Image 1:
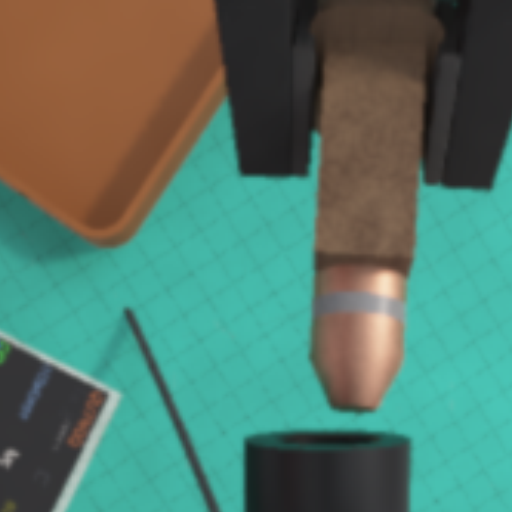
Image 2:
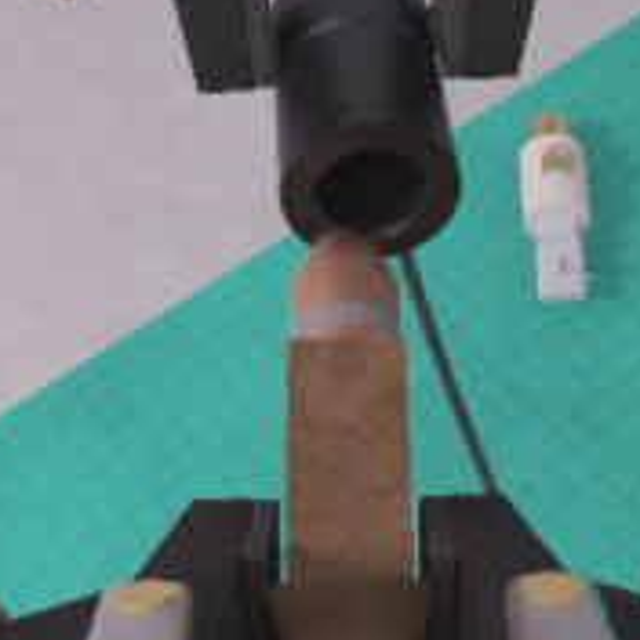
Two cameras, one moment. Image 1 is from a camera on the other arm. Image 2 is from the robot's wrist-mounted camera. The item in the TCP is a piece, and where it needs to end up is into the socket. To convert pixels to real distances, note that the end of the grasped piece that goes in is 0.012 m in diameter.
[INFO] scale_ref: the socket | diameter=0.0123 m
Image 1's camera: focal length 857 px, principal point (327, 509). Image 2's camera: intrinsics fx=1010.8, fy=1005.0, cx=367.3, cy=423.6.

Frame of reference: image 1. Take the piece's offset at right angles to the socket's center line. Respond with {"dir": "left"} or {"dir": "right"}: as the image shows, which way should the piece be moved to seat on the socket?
{"dir": "left"}
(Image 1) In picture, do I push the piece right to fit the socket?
No
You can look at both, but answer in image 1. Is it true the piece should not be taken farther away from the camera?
Yes
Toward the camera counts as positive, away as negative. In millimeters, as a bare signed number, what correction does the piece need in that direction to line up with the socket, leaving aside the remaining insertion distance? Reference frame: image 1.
4
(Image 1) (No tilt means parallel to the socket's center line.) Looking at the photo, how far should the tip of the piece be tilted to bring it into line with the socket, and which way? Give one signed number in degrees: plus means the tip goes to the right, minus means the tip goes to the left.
3.1°
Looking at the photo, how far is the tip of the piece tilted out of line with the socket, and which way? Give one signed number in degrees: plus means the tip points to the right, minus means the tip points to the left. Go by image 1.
-3.1°
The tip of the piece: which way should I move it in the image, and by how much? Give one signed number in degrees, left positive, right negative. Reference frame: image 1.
-3.1°
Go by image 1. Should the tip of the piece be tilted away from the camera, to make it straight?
Yes
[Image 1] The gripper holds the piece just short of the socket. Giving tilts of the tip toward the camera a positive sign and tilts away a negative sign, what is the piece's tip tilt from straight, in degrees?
+14.8°
